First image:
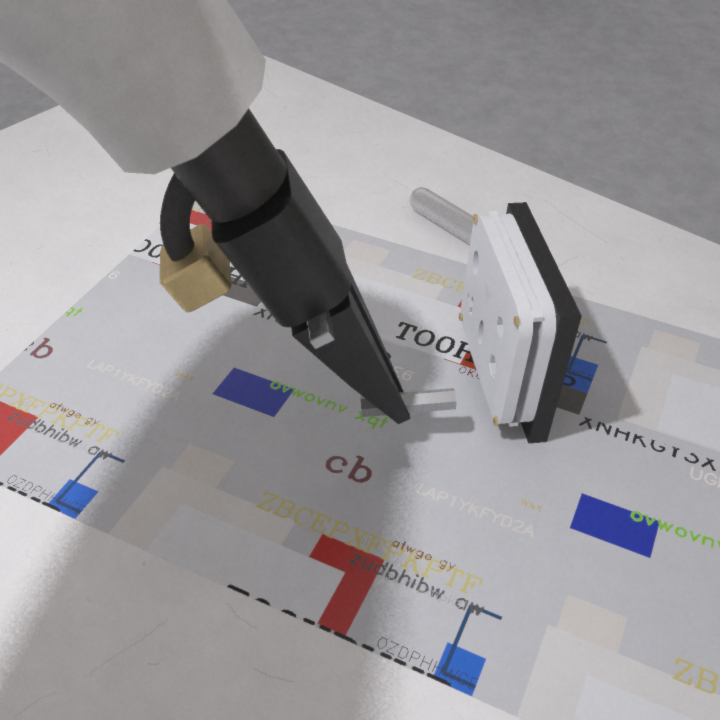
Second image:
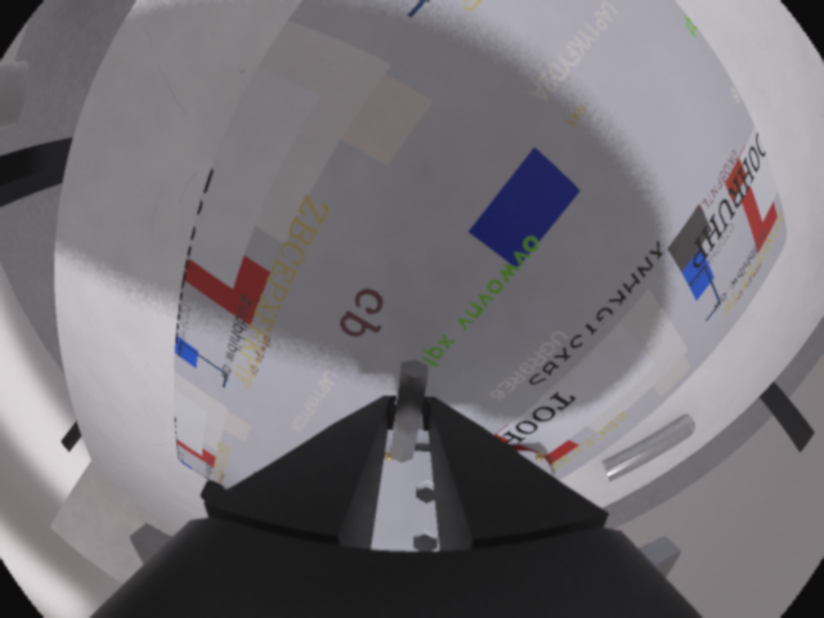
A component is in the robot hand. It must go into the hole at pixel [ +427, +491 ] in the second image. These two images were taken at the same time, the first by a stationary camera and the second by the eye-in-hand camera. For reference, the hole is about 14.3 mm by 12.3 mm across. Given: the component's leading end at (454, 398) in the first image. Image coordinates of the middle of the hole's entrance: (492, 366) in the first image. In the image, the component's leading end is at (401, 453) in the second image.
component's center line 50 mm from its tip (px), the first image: (368, 405)
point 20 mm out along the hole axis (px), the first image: (459, 368)
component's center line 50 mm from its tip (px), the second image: (413, 377)
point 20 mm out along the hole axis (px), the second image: (429, 475)
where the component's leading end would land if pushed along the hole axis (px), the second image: (401, 476)
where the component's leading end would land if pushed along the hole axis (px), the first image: (496, 395)
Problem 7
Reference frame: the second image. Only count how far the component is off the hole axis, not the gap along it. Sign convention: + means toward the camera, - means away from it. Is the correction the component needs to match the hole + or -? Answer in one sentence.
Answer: The correction is +.
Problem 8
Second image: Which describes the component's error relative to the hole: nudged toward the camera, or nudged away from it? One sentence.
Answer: It's nudged away from the camera.
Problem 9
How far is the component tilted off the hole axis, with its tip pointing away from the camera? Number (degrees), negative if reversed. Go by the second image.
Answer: -6
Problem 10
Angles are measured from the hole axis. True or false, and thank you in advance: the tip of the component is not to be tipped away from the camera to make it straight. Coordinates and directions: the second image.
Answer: False
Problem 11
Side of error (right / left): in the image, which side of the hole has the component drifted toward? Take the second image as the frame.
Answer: Left
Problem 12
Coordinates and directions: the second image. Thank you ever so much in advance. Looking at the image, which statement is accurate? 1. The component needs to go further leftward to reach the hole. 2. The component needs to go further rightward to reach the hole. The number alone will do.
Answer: 2
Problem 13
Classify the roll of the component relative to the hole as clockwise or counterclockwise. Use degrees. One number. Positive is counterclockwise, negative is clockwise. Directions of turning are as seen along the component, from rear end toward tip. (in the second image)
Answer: 3
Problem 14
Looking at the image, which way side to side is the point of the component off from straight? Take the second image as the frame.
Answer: Left
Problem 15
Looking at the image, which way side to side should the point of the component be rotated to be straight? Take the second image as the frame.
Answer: Right
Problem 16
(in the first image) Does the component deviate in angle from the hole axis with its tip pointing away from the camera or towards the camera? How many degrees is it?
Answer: towards, 8 degrees
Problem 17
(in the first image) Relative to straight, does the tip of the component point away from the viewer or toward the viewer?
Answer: toward
